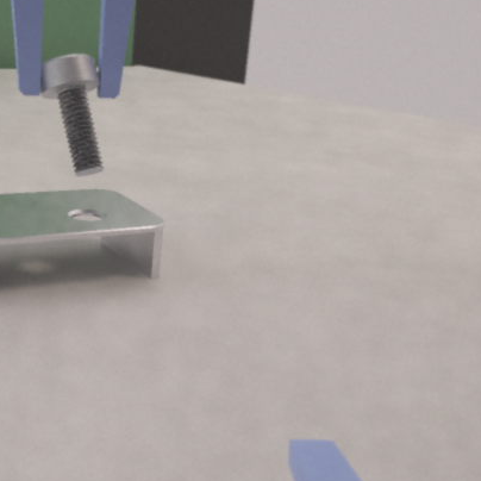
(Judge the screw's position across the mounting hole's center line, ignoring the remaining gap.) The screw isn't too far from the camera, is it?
Yes, it is.
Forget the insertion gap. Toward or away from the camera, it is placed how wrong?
Too far away from the camera
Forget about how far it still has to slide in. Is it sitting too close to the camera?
No
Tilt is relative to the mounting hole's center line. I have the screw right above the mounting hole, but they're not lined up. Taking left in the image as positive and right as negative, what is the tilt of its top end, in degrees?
16°
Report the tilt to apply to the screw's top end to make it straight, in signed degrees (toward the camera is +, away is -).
+22°
